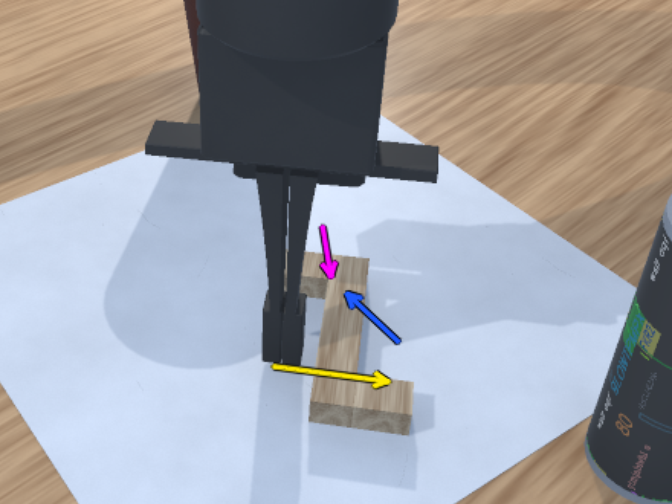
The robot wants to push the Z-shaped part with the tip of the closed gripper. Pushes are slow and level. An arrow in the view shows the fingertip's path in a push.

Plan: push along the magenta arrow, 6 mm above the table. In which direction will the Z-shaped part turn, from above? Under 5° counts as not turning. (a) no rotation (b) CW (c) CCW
a
